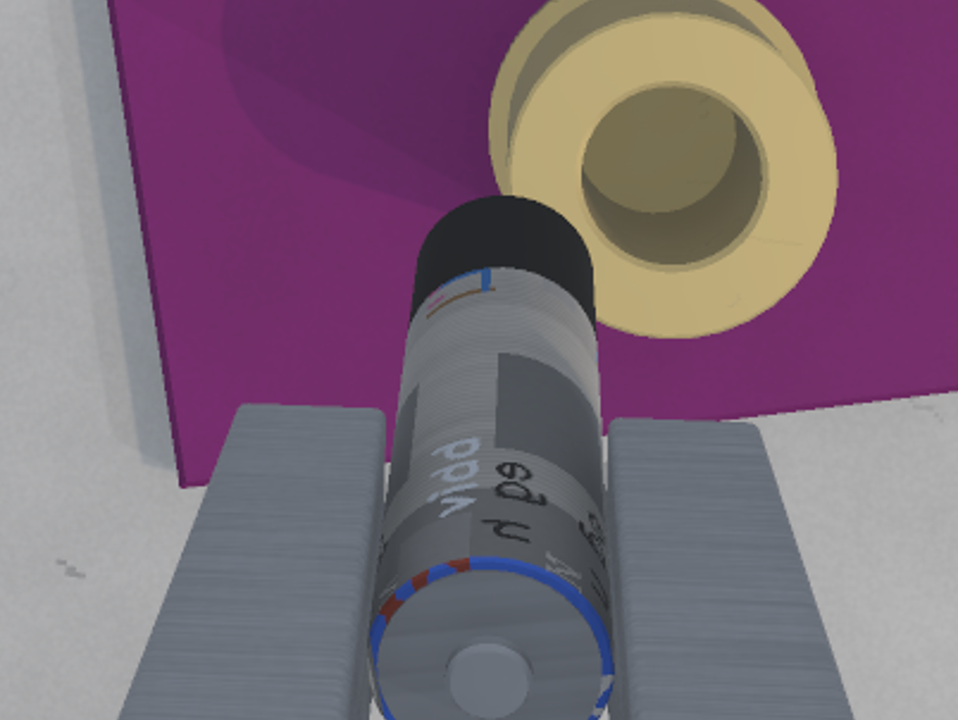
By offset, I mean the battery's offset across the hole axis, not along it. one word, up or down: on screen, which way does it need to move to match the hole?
up
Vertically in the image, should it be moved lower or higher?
Higher
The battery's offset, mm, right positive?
-15.4 mm
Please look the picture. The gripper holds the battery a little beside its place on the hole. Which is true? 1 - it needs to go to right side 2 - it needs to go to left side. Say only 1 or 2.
1
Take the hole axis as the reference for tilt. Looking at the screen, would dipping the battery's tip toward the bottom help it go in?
Yes
